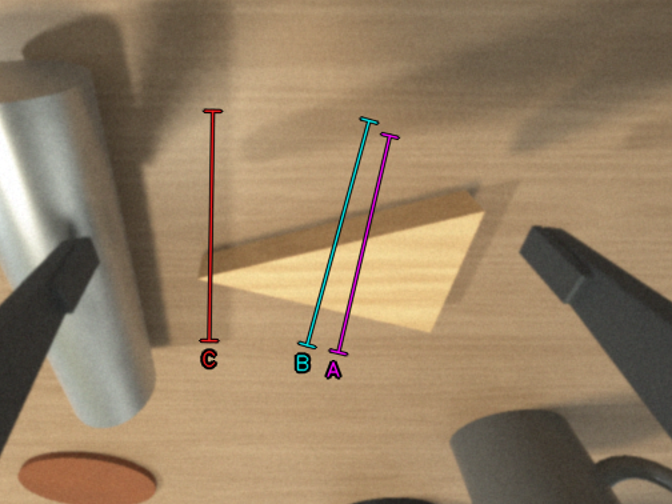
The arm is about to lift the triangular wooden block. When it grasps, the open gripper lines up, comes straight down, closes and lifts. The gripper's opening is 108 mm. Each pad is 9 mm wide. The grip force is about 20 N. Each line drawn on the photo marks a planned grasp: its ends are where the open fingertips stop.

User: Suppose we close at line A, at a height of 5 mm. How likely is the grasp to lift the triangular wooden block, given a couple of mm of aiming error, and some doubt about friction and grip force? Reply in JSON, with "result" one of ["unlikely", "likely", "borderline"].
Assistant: {"result": "likely"}
